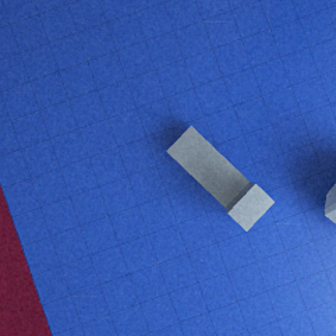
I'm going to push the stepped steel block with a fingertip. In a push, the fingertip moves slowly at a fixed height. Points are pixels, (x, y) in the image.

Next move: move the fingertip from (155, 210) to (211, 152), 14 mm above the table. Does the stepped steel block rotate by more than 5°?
Yes
